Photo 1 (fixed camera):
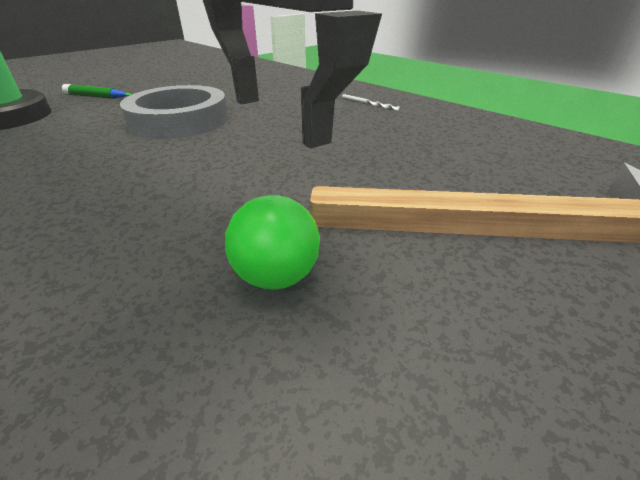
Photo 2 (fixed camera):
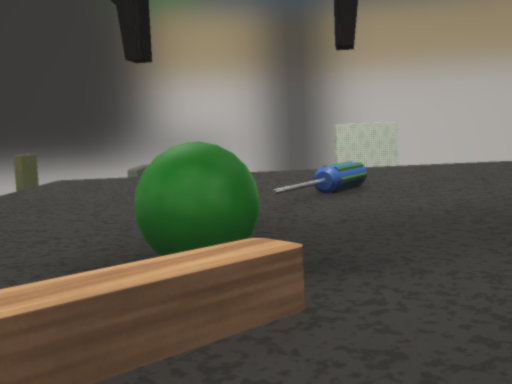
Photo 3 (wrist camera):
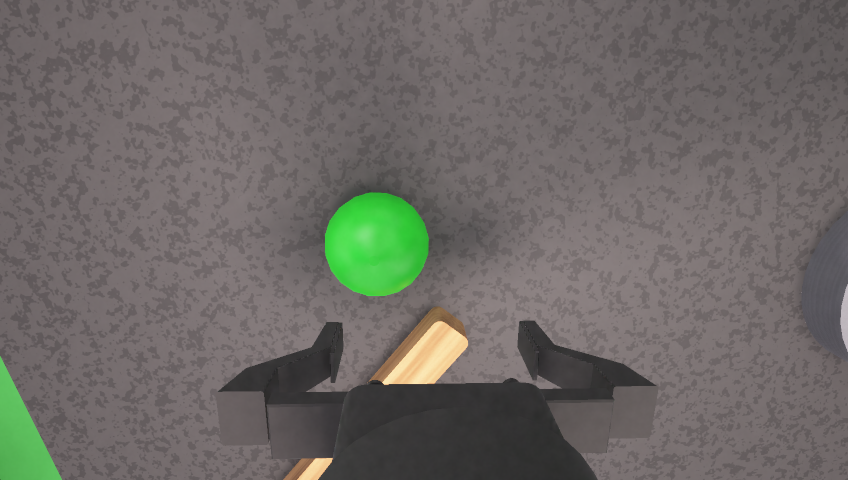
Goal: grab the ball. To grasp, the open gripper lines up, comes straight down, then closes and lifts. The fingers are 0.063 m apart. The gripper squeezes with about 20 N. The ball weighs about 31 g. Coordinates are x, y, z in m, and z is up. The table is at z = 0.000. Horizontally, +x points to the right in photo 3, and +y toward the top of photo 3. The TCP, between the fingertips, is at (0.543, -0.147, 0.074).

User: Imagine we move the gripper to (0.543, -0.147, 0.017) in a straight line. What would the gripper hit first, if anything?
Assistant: The ball
